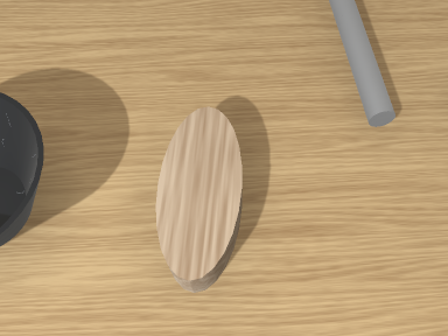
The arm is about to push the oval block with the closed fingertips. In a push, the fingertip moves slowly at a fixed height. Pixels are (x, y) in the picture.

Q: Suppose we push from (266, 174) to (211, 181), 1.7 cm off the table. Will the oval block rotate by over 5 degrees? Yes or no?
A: Yes
